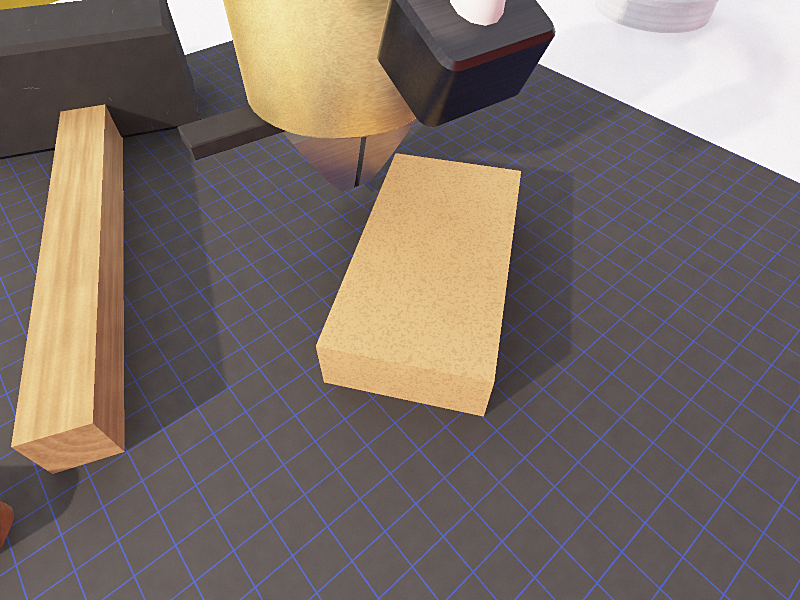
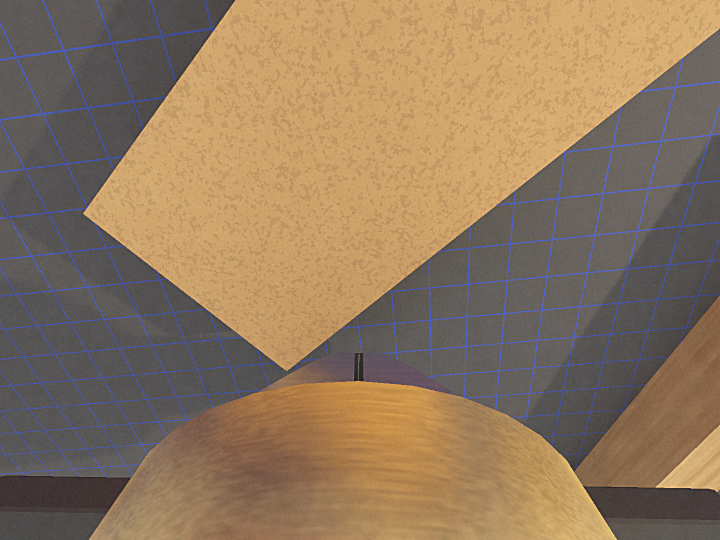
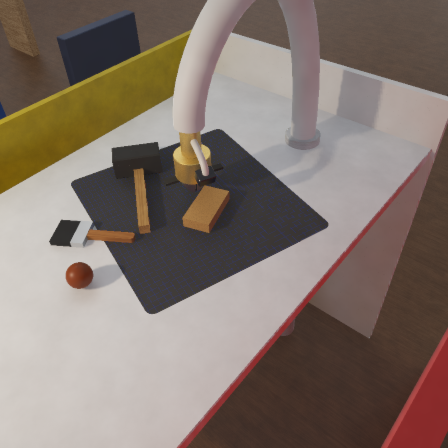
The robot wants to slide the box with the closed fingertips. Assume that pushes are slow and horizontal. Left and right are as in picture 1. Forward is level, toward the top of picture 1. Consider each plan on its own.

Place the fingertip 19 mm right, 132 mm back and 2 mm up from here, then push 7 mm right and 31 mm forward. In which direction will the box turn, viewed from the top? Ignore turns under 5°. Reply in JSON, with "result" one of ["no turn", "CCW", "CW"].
{"result": "no turn"}

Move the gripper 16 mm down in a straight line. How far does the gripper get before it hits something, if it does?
About 3 mm

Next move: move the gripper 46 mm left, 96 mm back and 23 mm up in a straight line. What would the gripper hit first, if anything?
Nothing

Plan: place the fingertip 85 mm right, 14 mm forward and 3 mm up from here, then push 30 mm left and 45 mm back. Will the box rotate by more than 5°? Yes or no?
No

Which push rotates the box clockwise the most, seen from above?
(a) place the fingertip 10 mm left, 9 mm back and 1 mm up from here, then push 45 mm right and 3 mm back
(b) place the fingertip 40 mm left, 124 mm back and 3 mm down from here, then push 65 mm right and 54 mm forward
(a)

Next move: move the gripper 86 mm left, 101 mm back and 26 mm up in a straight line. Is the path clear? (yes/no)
yes

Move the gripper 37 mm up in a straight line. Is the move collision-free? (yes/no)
yes

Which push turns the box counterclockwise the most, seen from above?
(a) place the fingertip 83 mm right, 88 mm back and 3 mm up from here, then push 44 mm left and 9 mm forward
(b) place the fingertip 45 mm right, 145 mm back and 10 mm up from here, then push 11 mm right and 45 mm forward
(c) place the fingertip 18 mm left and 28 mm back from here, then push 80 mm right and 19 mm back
(b)
